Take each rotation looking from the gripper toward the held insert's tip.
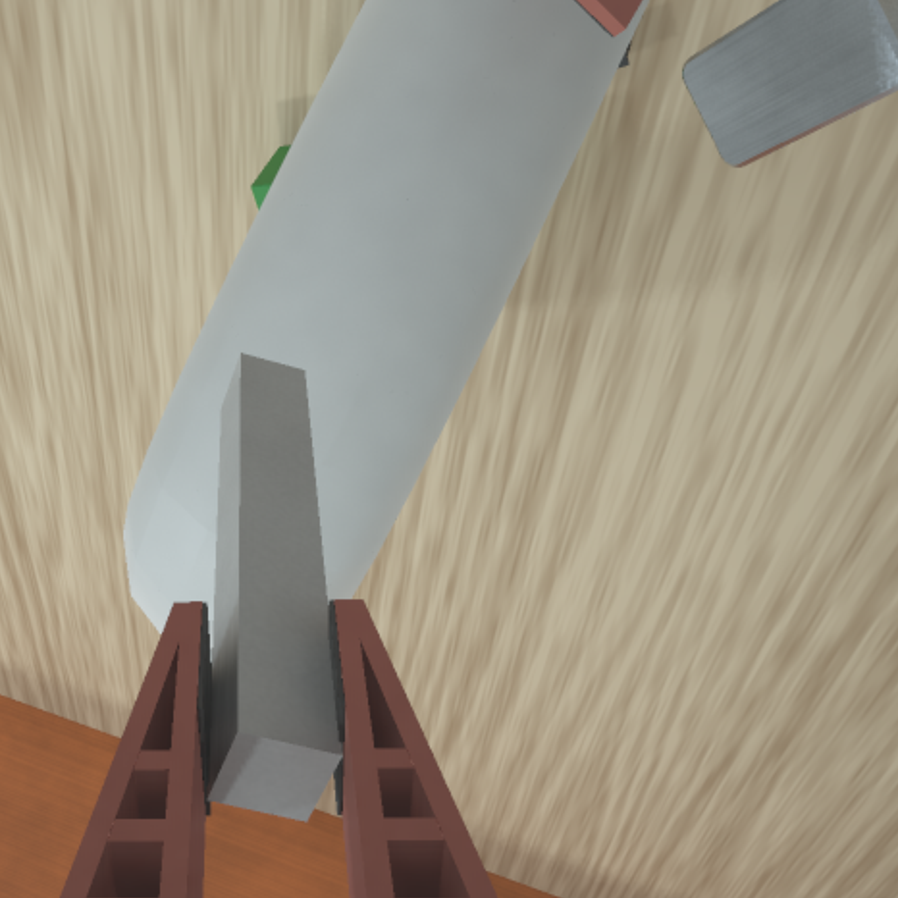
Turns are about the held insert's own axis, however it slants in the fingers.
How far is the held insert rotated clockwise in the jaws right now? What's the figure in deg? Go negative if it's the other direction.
19
